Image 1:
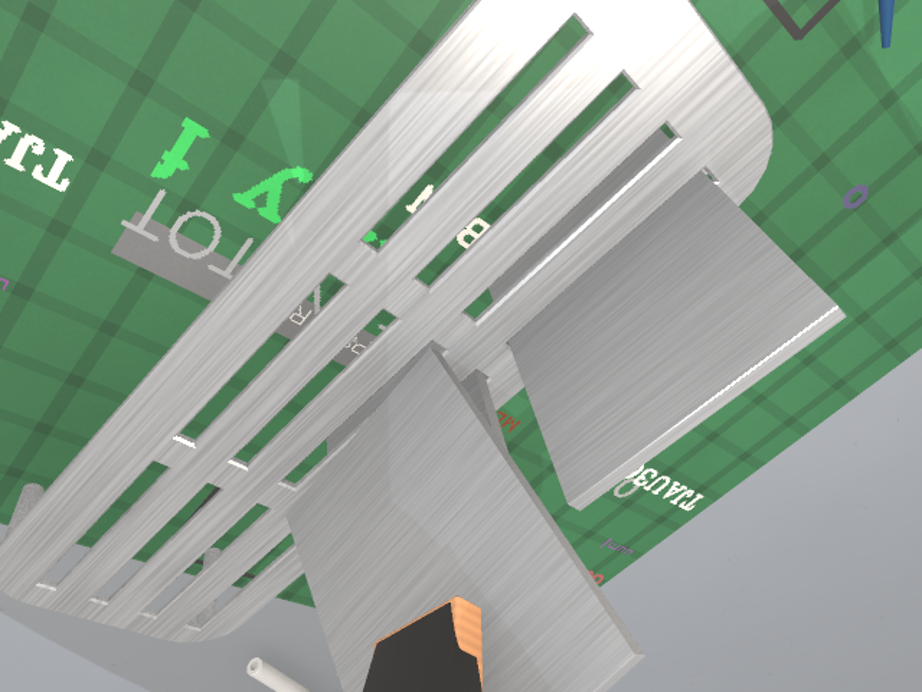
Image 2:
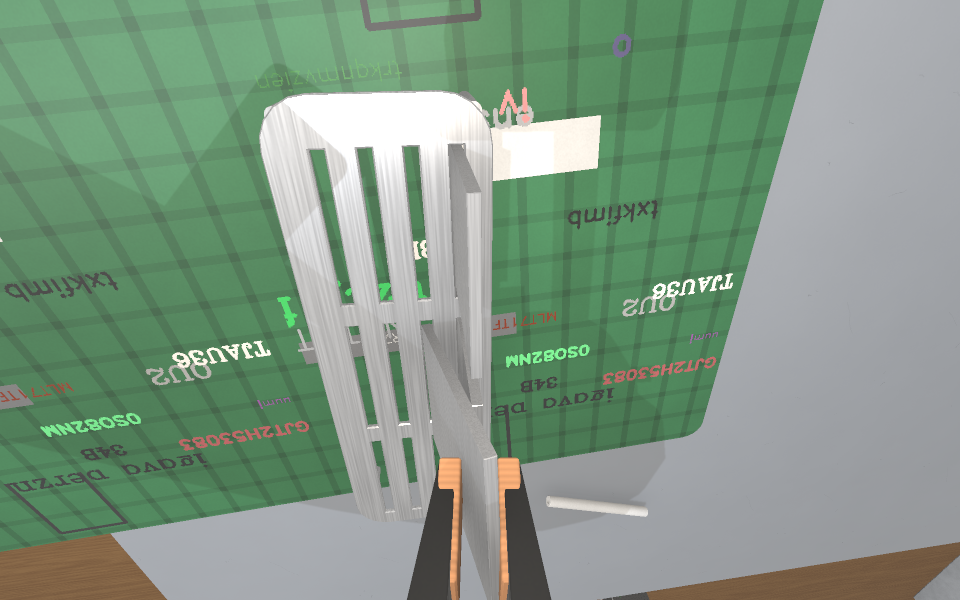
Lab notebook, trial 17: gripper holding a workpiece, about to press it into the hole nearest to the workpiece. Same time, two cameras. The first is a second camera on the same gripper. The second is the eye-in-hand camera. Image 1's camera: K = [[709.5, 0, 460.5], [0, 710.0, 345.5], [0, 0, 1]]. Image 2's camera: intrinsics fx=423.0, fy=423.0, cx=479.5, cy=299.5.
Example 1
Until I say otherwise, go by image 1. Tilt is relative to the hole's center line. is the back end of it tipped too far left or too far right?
right
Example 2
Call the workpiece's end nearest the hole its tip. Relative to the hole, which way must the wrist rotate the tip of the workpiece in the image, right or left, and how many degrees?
Right, 15 degrees
